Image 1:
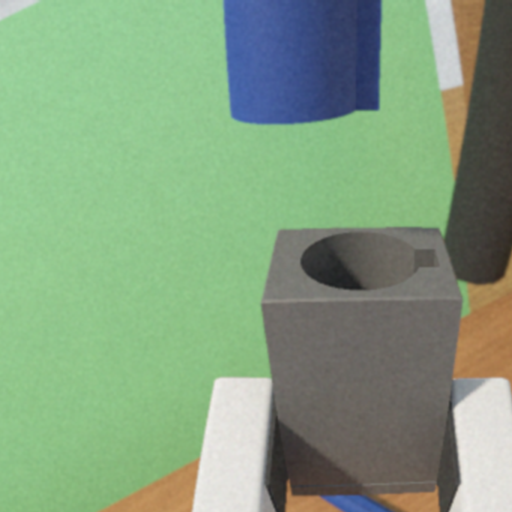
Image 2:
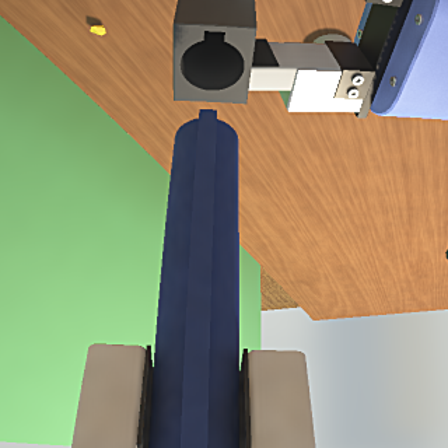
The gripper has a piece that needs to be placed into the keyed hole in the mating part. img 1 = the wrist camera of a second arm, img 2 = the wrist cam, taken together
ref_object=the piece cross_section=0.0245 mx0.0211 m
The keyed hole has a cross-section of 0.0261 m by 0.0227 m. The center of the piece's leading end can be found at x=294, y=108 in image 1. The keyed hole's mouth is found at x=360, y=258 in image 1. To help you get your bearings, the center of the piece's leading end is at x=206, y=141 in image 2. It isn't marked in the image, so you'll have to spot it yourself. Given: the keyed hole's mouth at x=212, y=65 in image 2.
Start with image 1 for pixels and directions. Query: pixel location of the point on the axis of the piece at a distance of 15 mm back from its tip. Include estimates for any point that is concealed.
x=291, y=20
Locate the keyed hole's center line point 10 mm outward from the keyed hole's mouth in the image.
x=360, y=210
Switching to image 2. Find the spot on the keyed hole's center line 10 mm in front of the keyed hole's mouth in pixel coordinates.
x=211, y=81
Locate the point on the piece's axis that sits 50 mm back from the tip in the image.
x=200, y=267
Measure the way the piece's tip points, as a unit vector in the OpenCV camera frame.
[0.00, -0.90, 0.43]
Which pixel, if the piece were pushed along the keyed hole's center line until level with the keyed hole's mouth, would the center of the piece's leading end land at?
x=209, y=89
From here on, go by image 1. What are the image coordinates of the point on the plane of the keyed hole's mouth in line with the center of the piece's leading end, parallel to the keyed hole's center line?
x=302, y=258
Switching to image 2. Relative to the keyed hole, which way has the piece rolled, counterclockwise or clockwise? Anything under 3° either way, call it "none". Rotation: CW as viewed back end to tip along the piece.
none
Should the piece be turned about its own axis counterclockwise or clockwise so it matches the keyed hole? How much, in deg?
0°
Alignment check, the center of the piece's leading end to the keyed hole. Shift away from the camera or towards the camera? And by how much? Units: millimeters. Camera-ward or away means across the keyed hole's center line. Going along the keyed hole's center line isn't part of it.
towards, 11.0 mm
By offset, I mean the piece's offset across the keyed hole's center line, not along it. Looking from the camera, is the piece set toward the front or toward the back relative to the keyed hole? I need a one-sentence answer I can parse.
It is set toward the back.
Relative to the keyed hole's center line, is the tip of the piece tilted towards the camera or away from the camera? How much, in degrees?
0°
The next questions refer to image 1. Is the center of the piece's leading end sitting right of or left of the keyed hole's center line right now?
left
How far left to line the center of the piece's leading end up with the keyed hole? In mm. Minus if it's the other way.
-11.0
